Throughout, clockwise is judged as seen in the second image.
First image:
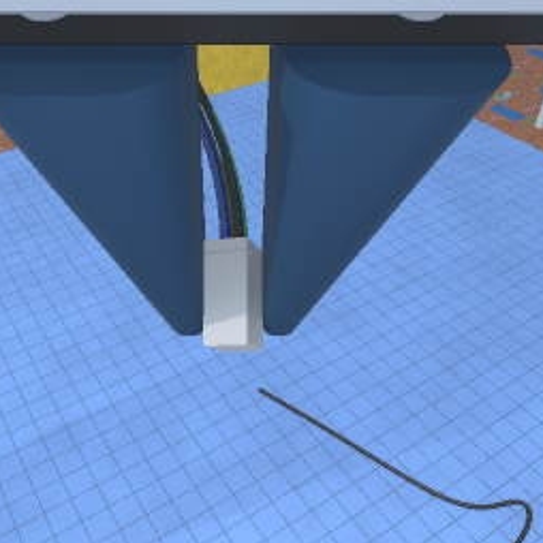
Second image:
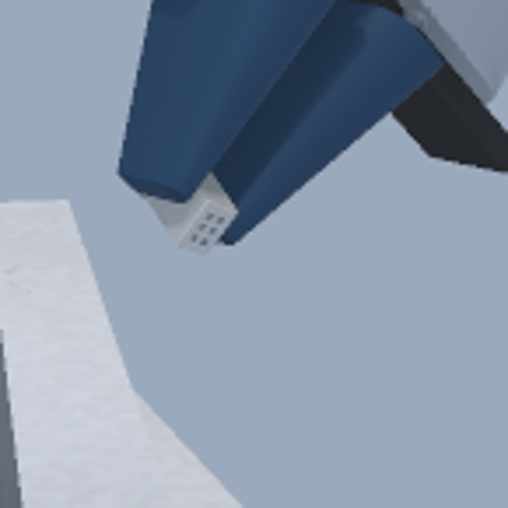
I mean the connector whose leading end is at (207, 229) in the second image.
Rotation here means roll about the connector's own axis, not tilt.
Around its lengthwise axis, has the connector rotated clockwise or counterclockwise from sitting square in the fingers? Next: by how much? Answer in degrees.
Counterclockwise, 17.7 degrees
